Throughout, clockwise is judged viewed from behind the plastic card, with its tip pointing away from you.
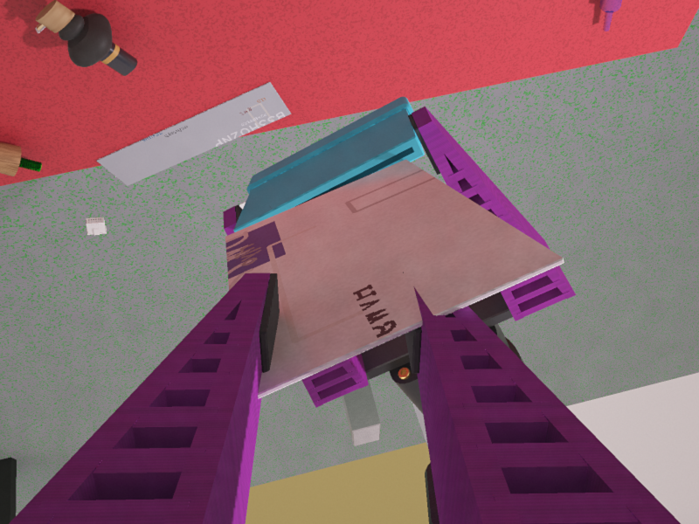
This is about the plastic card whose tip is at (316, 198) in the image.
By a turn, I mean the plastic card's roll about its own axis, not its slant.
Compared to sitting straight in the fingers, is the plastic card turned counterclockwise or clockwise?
Counterclockwise
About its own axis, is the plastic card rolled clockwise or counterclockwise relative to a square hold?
Counterclockwise
